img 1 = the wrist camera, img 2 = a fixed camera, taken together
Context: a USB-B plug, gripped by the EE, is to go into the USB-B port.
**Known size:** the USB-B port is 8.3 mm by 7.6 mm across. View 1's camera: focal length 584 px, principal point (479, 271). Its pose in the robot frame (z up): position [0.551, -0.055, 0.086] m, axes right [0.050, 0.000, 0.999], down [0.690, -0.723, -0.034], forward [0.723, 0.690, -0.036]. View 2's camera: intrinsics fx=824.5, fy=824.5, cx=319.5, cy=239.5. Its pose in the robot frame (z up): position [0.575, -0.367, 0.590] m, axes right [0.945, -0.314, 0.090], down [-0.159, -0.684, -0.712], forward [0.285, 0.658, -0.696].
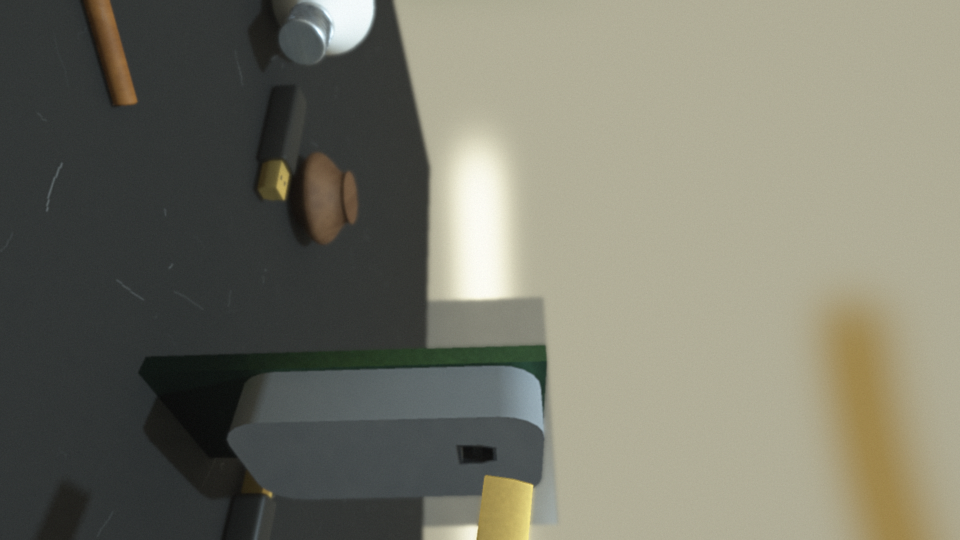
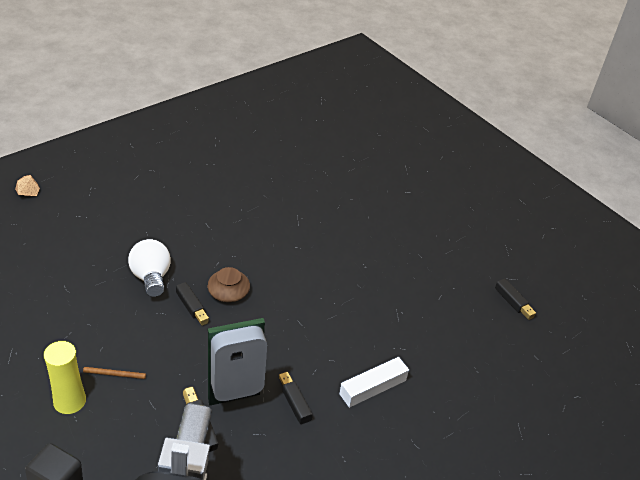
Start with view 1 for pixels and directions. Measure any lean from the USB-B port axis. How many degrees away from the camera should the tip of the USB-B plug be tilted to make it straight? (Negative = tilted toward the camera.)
7°

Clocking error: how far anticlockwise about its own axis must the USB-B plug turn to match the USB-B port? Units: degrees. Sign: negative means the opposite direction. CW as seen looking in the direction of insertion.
3

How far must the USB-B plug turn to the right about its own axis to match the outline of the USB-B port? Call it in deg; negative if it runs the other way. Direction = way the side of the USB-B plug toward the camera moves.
-3

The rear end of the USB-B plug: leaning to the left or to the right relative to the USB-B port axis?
Left

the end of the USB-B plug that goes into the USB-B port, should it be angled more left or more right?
left

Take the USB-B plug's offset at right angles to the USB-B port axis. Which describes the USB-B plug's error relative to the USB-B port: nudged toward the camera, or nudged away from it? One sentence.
It's nudged toward the camera.

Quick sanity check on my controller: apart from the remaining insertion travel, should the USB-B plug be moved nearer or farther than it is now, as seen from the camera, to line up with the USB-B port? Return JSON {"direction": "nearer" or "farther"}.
{"direction": "farther"}

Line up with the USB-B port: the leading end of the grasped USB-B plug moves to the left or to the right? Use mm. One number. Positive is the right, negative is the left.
-6

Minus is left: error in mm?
6 mm
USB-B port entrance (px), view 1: (477, 454)
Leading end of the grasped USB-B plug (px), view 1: (508, 485)
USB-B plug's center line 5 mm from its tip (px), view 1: (504, 520)
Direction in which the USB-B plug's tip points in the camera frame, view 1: [0.14, -0.79, 0.59]
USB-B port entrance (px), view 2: (236, 355)
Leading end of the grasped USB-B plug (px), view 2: (188, 390)
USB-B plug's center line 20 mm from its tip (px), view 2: (197, 413)
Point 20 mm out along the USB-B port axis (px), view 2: (243, 376)
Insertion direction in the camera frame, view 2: [-0.31, -0.68, 0.66]
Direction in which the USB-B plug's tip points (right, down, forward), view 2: [-0.40, -0.76, 0.51]
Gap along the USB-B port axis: 27 mm
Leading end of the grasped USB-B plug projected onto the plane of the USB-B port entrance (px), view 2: (180, 361)
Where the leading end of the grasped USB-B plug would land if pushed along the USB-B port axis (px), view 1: (503, 345)
